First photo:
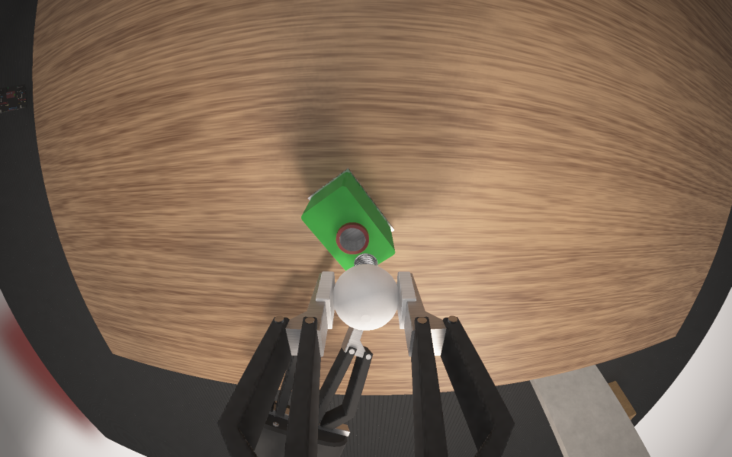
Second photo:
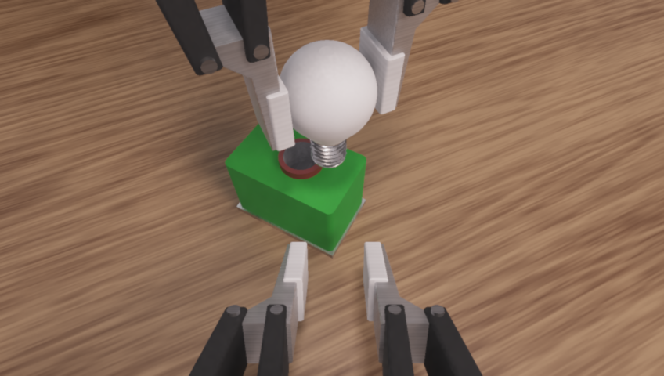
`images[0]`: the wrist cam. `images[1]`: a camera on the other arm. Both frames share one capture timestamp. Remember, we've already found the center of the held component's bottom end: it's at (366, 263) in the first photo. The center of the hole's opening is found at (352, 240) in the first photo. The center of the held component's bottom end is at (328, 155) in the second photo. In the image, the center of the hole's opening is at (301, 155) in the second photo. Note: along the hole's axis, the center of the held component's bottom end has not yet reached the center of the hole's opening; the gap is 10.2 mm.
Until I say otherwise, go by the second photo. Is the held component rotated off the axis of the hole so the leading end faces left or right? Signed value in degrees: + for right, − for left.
0

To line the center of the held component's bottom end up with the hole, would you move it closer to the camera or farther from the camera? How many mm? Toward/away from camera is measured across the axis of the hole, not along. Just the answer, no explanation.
9 mm farther

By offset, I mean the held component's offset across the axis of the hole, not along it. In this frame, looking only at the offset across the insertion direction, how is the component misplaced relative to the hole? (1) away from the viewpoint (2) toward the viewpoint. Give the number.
2

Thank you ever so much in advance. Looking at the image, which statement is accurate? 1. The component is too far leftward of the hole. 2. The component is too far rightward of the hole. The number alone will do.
2

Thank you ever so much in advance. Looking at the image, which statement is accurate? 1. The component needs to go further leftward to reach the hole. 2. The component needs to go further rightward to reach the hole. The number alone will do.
1
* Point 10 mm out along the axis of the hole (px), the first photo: (351, 246)
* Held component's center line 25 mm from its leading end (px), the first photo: (366, 283)
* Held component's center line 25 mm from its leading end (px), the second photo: (328, 118)
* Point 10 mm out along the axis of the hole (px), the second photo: (299, 142)
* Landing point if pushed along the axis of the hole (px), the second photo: (328, 167)
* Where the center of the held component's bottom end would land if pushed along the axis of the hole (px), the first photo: (366, 256)
